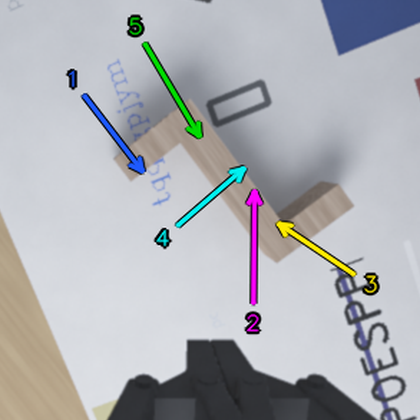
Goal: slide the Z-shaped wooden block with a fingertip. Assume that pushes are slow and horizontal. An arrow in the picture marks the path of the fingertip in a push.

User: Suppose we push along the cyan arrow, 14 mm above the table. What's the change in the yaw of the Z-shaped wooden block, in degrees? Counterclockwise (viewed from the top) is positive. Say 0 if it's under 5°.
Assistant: 0
